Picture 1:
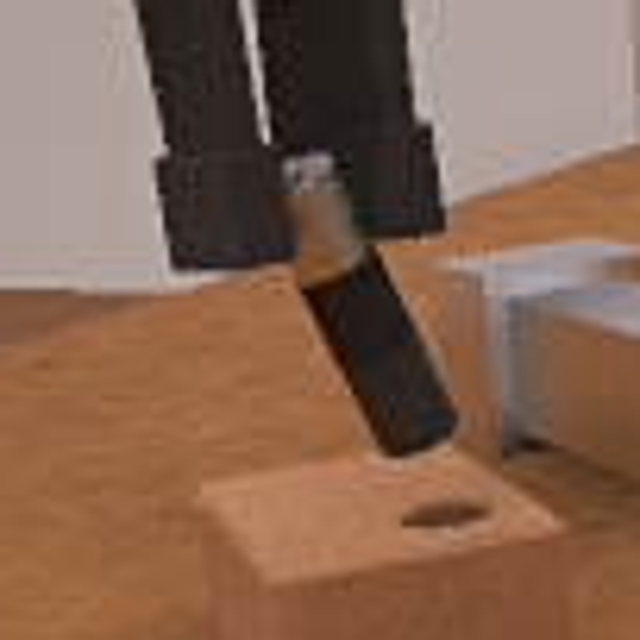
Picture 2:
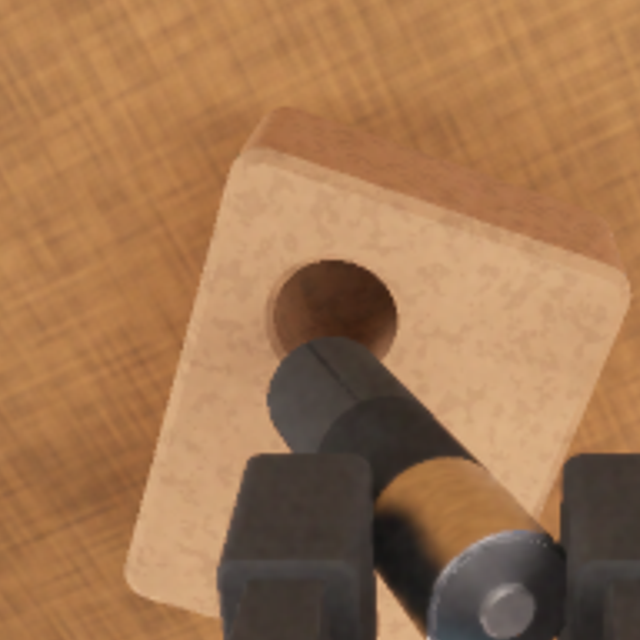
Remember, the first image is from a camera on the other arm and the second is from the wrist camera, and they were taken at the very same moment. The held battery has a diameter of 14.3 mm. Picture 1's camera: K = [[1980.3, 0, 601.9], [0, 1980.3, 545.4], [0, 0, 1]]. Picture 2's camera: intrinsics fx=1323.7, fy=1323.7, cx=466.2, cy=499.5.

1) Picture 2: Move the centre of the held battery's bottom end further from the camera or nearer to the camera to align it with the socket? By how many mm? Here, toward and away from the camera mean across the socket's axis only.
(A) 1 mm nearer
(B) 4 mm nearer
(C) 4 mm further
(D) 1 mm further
B
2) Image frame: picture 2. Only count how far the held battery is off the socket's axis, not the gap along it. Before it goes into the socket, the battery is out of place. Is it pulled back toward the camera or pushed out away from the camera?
Pushed out
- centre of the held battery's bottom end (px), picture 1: (420,434)
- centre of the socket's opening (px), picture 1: (441,513)
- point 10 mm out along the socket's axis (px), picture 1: (436,456)
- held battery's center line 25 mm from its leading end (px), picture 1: (358,310)
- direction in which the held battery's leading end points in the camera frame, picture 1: [0.36, 0.78, 0.52]
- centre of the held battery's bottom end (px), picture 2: (326,393)
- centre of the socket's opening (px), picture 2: (335,322)
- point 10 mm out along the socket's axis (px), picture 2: (327,352)
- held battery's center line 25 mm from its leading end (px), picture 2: (401,484)
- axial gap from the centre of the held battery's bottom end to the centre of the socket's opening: 13 mm
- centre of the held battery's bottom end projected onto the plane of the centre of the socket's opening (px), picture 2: (336,352)
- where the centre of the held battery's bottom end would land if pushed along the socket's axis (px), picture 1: (428,509)
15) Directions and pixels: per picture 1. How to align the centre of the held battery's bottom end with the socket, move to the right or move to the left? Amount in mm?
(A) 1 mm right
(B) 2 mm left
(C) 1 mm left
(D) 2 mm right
D
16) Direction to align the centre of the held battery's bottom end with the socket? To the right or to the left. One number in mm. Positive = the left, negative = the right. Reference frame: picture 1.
-2
